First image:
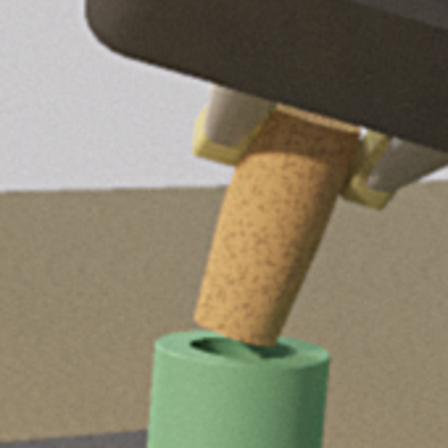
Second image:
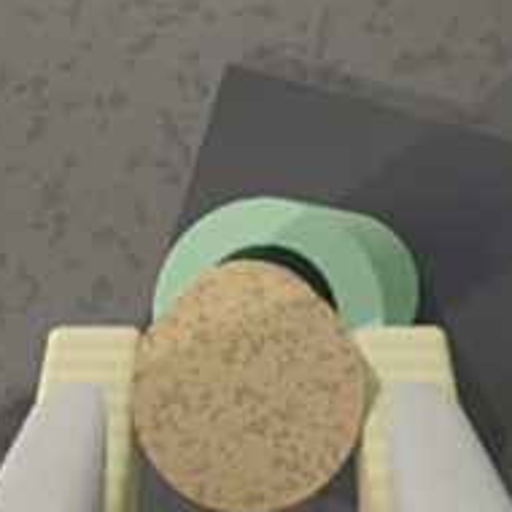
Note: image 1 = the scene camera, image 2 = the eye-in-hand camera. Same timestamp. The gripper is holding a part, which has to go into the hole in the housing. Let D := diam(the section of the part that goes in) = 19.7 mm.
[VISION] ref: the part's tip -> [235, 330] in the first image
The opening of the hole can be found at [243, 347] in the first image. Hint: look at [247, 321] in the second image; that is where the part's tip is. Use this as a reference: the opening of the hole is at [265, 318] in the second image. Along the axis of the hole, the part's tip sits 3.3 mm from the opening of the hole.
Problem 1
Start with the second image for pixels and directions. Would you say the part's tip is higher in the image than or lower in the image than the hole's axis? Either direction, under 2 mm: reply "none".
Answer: none
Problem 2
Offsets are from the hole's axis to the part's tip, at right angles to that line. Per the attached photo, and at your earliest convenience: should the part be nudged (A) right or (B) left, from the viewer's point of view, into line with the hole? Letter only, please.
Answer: A
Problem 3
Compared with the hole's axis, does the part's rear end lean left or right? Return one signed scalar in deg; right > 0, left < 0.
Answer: 14
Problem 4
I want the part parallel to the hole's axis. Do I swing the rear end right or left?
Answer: Left
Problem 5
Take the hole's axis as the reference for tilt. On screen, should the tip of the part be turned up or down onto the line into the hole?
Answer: down
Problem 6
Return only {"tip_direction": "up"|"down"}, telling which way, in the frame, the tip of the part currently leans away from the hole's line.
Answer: {"tip_direction": "up"}
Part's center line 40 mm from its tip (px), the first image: [303, 129]
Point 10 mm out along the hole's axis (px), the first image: [247, 296]
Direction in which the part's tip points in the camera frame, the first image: [-0.29, 0.92, 0.27]
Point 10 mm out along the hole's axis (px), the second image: [248, 324]
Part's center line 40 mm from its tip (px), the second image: [247, 384]
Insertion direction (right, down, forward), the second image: [0.23, 0.16, 0.96]
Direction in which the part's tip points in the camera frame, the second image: [0.00, 0.11, 0.99]
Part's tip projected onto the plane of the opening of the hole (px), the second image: [253, 319]
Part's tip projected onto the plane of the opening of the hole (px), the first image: [234, 347]
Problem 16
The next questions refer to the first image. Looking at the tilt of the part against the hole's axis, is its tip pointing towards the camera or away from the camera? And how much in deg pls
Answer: 0°
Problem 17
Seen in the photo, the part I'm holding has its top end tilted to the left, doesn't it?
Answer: No
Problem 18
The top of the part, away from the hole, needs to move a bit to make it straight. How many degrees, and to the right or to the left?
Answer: 14° to the left
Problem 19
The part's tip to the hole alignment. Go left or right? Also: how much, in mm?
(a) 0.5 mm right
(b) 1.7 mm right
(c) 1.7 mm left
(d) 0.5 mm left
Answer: b
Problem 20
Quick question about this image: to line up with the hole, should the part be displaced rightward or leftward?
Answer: It should be displaced rightward.
